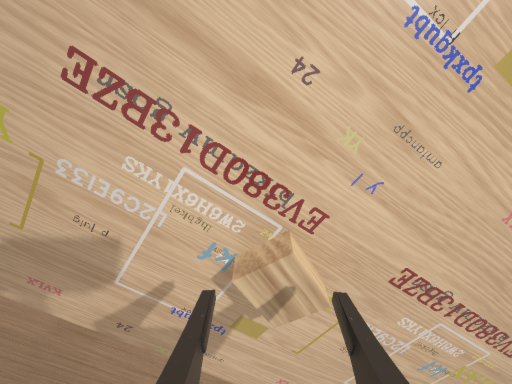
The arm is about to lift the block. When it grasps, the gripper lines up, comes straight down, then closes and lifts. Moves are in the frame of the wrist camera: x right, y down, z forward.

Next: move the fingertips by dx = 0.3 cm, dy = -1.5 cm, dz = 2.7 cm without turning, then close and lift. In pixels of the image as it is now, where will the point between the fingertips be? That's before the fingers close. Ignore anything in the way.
(275, 253)

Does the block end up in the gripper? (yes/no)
no
